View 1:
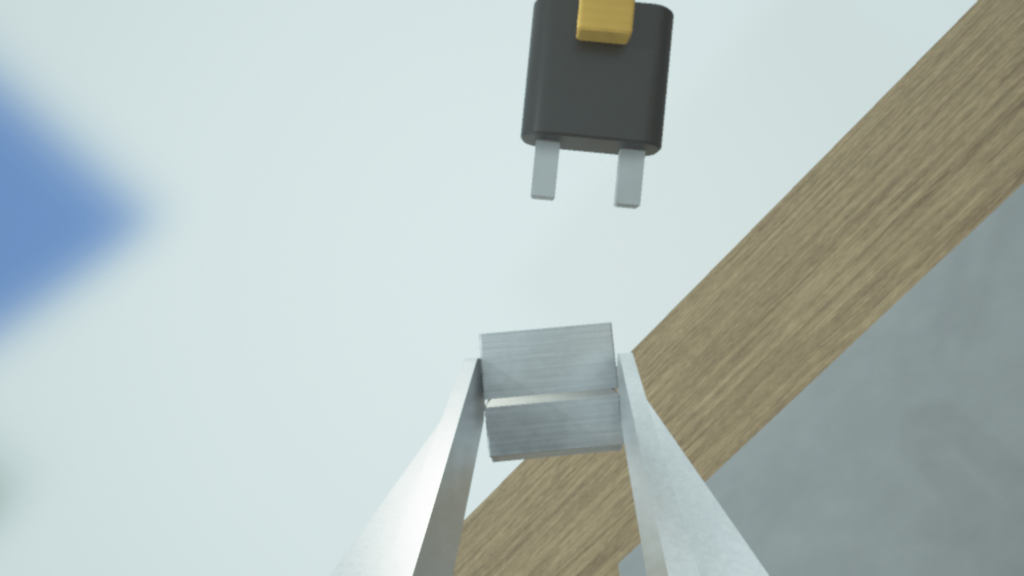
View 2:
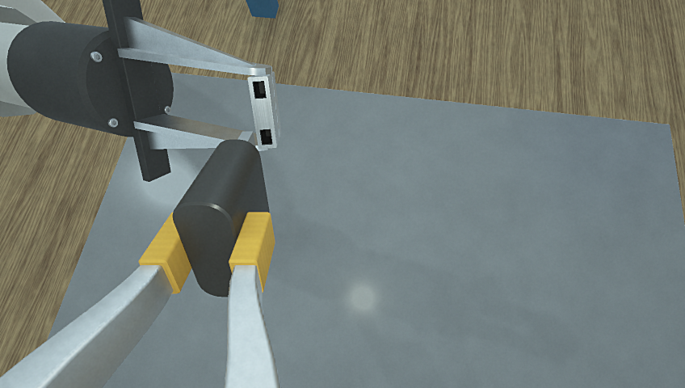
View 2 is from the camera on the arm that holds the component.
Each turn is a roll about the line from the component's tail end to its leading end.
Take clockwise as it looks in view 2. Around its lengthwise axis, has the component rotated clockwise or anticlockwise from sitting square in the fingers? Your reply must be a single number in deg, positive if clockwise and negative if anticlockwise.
0
